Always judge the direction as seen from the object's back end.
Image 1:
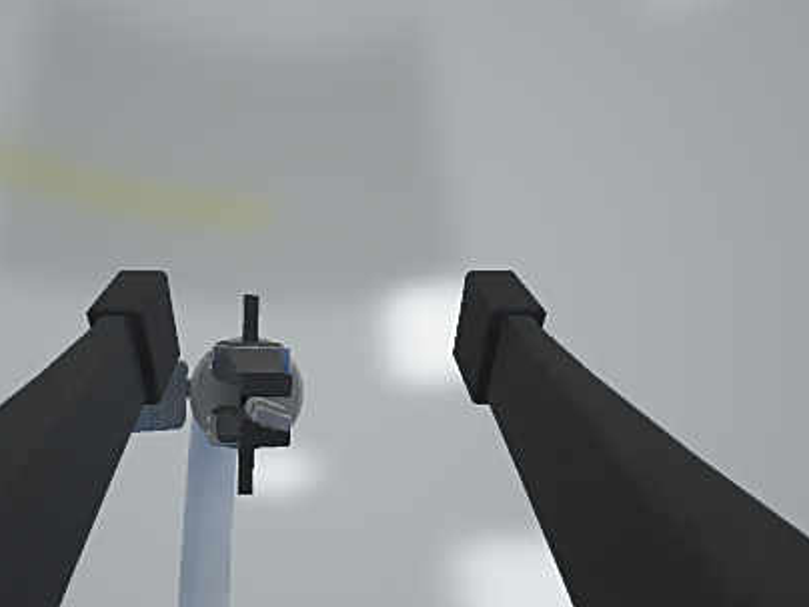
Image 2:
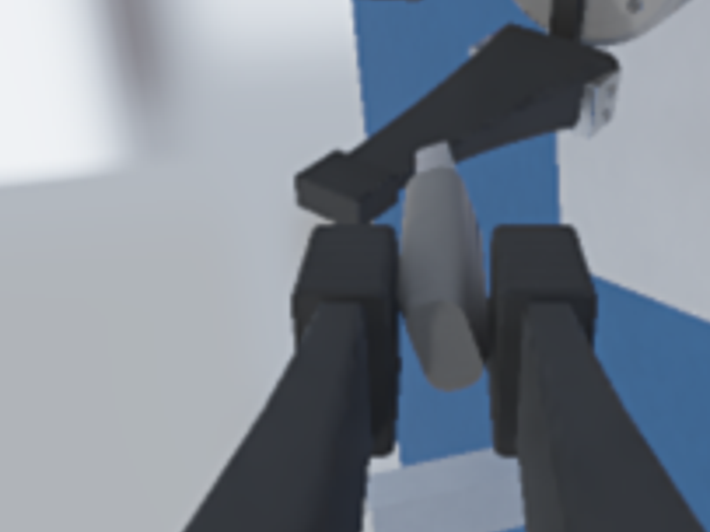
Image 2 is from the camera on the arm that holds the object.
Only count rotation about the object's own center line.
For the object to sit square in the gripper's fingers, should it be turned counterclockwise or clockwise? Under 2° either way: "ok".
clockwise

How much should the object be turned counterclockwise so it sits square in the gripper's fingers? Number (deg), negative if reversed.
-19
